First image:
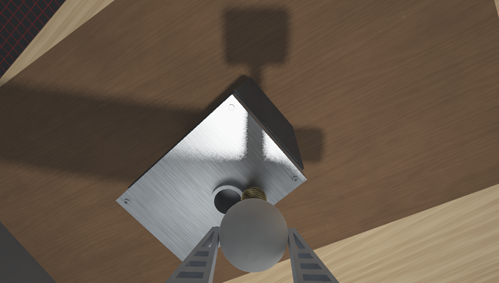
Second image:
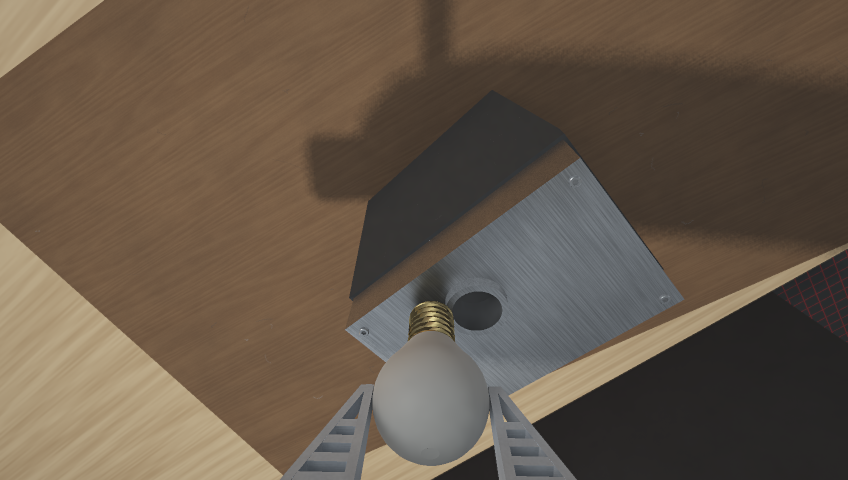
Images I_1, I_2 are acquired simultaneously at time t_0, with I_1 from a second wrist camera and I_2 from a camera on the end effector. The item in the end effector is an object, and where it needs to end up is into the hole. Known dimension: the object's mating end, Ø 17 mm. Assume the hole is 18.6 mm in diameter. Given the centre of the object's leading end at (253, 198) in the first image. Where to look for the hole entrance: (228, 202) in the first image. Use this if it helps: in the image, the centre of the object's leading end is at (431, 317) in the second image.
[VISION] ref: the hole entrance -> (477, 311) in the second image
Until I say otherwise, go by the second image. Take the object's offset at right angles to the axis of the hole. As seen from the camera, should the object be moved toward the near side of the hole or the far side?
near
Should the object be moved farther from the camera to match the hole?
No
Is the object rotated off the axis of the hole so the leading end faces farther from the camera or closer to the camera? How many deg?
0°
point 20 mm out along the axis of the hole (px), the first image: (224, 218)
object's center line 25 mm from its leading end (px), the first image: (253, 219)
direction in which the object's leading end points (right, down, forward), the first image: [0.02, -0.25, 0.97]
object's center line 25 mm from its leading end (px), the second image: (431, 367)
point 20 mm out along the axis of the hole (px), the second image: (482, 350)
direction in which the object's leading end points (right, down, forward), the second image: [0.02, -0.49, 0.87]
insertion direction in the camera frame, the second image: [0.02, -0.49, 0.87]
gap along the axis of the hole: 0.1 mm
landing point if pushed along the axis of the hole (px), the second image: (431, 317)
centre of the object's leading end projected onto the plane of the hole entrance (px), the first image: (253, 198)
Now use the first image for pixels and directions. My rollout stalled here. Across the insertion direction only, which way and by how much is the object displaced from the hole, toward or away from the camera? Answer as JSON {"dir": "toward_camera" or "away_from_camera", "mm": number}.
{"dir": "toward_camera", "mm": 4.8}
